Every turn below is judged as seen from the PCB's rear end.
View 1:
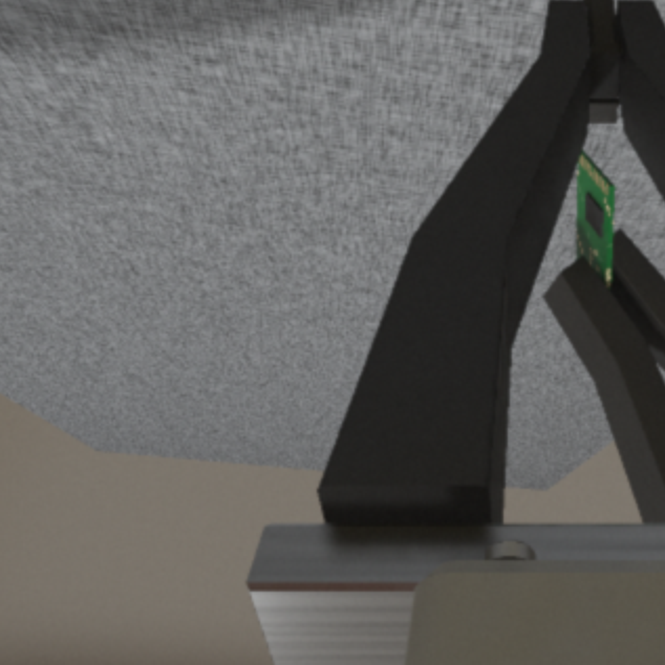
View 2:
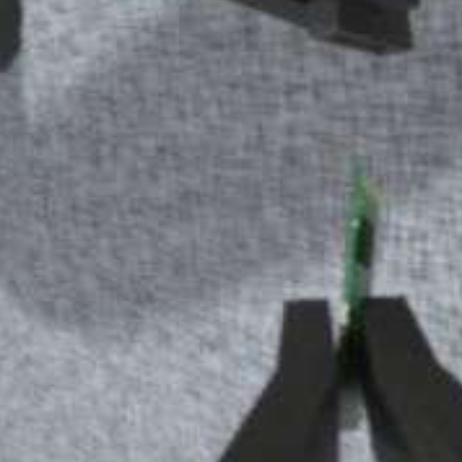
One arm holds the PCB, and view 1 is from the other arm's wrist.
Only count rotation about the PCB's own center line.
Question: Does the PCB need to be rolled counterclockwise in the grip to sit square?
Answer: no
